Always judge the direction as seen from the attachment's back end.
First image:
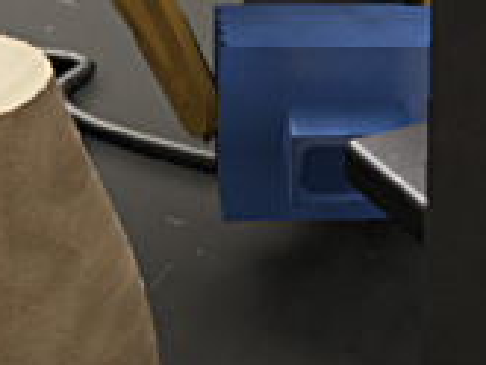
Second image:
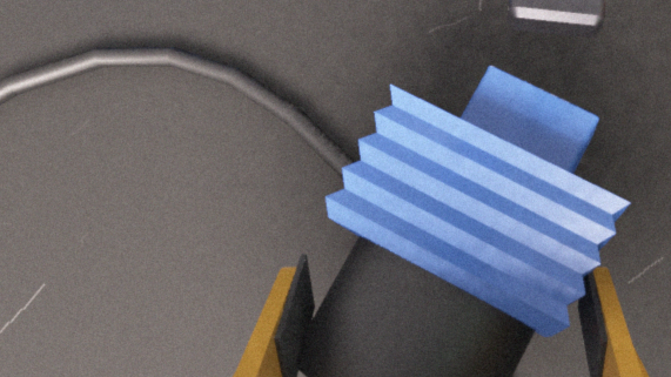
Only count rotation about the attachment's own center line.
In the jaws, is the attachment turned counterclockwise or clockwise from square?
counterclockwise
